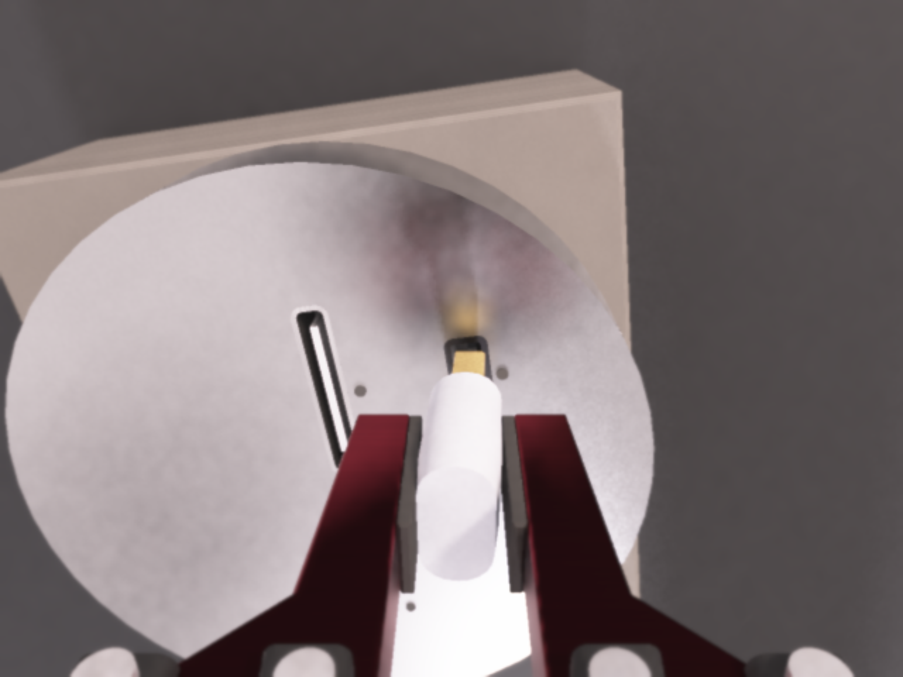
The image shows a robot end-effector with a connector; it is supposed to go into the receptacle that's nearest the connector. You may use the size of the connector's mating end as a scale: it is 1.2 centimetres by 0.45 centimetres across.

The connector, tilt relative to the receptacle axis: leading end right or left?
right
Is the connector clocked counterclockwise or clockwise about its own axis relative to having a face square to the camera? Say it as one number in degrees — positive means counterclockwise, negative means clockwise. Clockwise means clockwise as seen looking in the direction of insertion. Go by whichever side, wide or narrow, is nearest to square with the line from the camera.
+4
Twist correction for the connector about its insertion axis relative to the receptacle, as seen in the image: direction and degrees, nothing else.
counterclockwise 8°
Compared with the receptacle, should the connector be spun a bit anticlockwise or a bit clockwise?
anticlockwise
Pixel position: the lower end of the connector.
(469, 385)
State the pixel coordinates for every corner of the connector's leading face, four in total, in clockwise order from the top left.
(455, 350), (484, 351), (483, 418), (455, 417)
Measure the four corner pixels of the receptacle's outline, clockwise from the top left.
(450, 345), (480, 341), (489, 407), (461, 411)
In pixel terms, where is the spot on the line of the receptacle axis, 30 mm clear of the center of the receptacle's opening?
(472, 495)
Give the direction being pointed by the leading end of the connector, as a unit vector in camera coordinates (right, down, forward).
[0.06, -0.44, 0.90]
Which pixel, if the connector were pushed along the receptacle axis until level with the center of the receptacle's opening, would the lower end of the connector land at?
(469, 372)
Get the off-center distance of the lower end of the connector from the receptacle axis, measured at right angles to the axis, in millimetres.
0.9 mm
